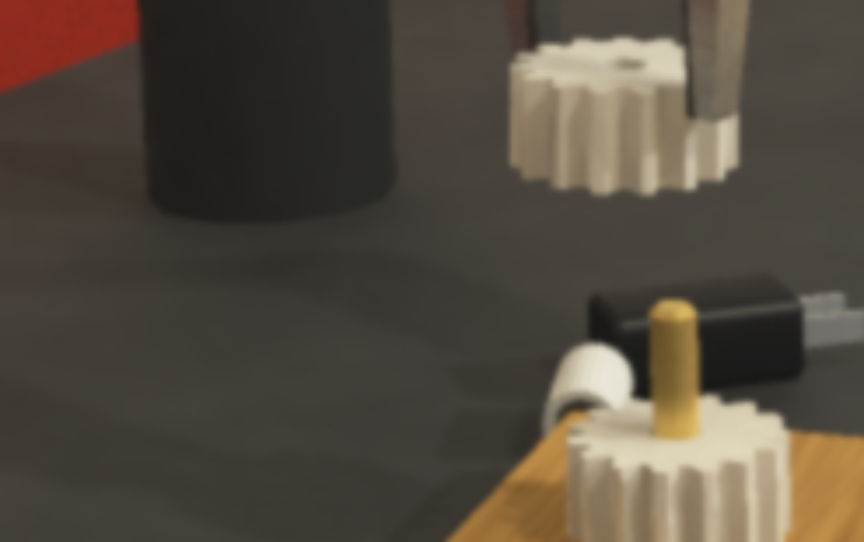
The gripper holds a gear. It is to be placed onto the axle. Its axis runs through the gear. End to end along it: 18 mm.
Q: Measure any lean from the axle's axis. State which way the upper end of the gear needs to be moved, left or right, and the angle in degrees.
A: Left, 2 degrees

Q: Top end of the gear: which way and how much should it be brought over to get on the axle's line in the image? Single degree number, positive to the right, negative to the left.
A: -2°

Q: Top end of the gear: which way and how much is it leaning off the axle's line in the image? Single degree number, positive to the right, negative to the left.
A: 2°

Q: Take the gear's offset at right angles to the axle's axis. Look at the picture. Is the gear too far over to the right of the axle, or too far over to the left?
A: left

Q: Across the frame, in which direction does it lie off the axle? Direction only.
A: left

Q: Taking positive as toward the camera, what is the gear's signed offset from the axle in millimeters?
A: -4 mm

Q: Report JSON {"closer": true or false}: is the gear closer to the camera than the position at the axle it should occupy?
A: {"closer": false}
